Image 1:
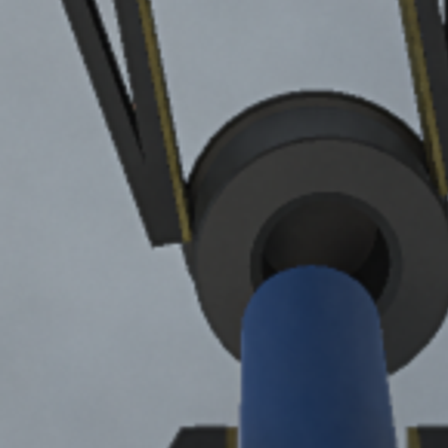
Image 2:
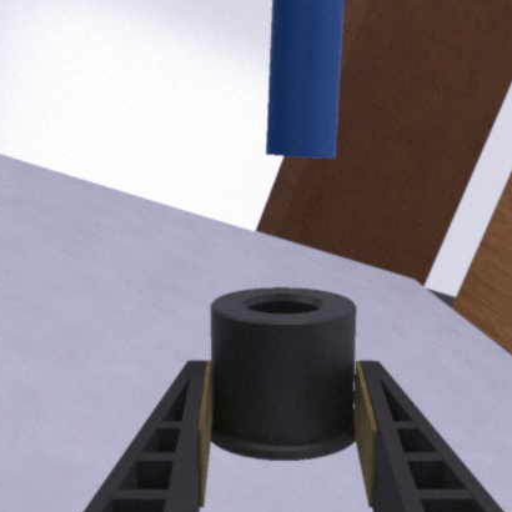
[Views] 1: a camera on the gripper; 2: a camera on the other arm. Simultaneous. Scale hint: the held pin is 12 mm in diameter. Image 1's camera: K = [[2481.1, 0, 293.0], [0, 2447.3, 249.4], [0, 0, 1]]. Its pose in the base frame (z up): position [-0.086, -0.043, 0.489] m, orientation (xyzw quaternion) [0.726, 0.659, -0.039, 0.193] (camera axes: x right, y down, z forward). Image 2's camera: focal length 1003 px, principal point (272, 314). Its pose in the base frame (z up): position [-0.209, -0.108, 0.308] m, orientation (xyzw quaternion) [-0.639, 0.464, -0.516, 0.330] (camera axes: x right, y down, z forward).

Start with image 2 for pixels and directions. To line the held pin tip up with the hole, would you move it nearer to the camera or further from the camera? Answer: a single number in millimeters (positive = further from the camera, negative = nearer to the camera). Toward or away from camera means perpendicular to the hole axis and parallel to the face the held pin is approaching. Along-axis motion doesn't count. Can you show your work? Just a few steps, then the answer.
Tip at (300, 156), hole at (283, 303)
Gap along the axis ≈ 25.8 mm
Pushed straight in, it lands at (298, 303)
Its miss has a component of 0.1 px further from the camera
Scale that way ≈ 1.37 px/mm
Offset = 0.1 / 1.37 = 0.1 mm
Answer: -0.1
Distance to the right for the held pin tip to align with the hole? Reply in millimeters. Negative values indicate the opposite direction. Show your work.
Tip at (300, 156), hole at (283, 303)
Gap along the axis ≈ 25.8 mm
Pushed straight in, it lands at (298, 303)
Its miss has a component of 15.0 px to the right
Scale that way ≈ 5.63 px/mm
Offset = 15.0 / 5.63 = 2.7 mm
Answer: -2.7
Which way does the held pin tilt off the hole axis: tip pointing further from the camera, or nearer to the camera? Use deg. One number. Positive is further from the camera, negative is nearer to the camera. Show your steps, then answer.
If it were straight, the held pin would be seen about 84° from end-on
It's seen about 90° from end-on
Its rear end leans 90 - 84 = 6° further from the camera, so its tip points nearer to the camera
Answer: -6
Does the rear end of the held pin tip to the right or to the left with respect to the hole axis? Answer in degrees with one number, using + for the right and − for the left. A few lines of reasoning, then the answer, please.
Tip at (300, 156)
20 mm back along its center line: (306, 36)
If it were straight, that would be at (301, 35)
The difference has a component of 4.7 px to the right
At about 5.99 px/mm, that's 4.7 / 5.99 = 0.8 mm
Its rear end leans asin(0.8 / 20) = 2° that way, so its tip points to the left
Answer: 2
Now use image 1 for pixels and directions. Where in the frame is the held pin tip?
(311, 330)
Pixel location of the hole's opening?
(326, 266)
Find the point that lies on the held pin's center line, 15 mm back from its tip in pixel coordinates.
(314, 391)
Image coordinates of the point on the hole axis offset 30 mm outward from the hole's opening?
(343, 335)
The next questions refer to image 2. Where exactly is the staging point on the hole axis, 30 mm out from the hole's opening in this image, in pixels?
(284, 132)
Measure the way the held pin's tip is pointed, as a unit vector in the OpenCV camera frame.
[-0.05, 0.99, 0.15]
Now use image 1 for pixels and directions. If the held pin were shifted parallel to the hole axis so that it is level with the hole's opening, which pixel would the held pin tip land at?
(299, 271)
